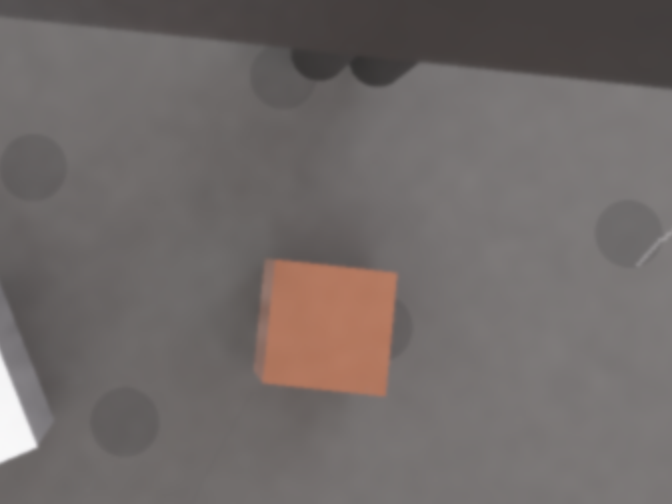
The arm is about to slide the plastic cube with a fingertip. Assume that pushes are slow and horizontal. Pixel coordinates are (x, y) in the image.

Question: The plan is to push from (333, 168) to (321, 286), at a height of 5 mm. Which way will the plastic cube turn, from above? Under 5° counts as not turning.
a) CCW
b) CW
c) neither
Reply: c
